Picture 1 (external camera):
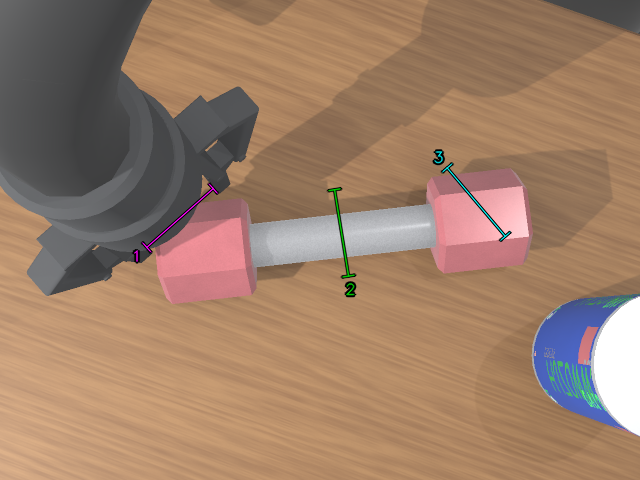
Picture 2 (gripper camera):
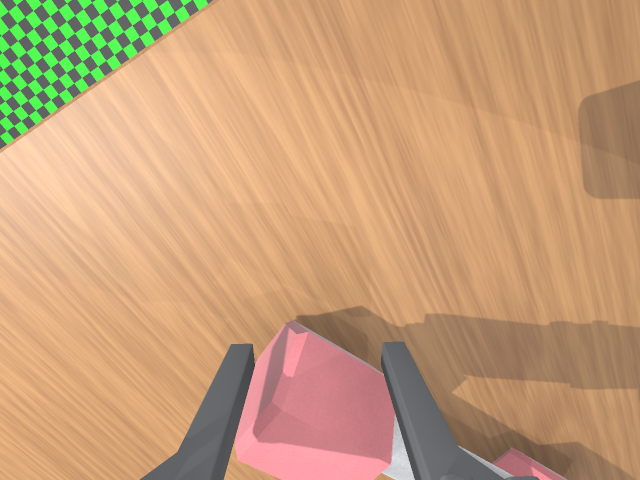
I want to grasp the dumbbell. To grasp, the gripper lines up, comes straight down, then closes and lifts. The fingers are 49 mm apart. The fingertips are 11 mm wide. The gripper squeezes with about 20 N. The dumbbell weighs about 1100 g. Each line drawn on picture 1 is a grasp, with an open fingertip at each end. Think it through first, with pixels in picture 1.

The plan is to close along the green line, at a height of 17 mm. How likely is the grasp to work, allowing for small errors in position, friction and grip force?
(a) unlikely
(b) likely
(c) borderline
Open fingertips: [334, 189] and [348, 276]
Way in: clear.
The fingers overlap it by 18 mm from their tips.
Width at the pads: 24 mm
Once gripped, the pads press on it head-on.
Weight: about 1100 g
Center of mass: [342, 235], 1 mm horizontally from the middle of where it's gripped
The pads can hold that.
Answer: b
